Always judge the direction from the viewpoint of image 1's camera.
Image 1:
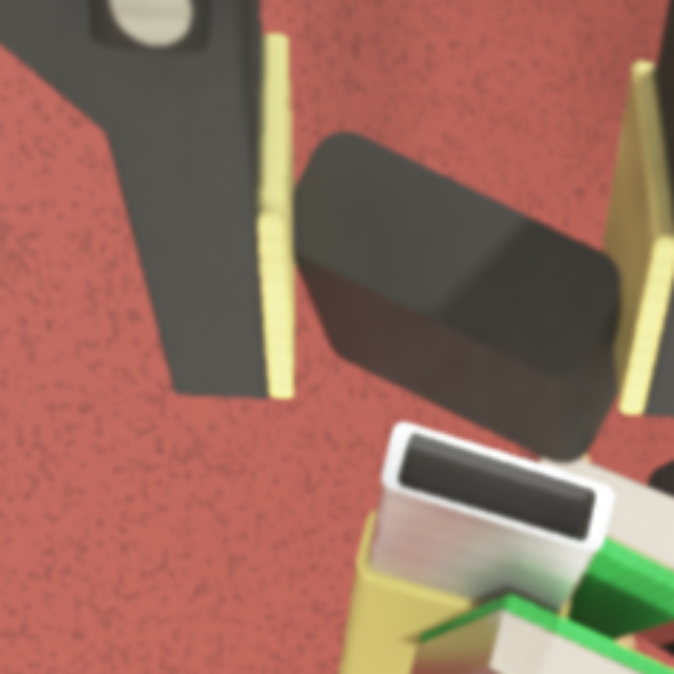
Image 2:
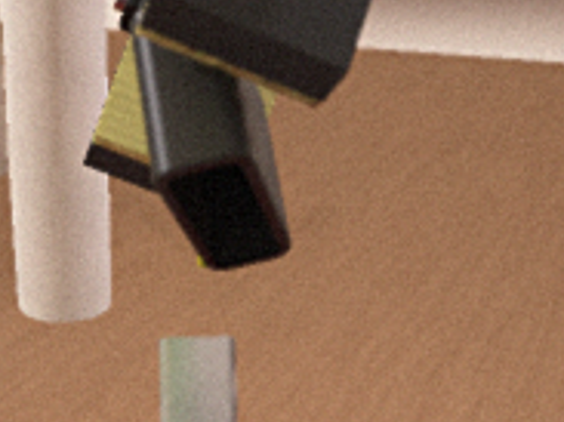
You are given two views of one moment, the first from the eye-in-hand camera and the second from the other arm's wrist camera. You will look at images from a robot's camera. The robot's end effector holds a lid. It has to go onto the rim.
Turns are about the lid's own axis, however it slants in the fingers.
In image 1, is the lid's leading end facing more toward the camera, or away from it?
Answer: Away
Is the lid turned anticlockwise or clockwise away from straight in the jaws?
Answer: Clockwise
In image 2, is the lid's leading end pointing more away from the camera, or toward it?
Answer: Toward
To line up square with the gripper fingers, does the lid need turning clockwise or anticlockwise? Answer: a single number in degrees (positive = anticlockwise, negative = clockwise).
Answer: 27
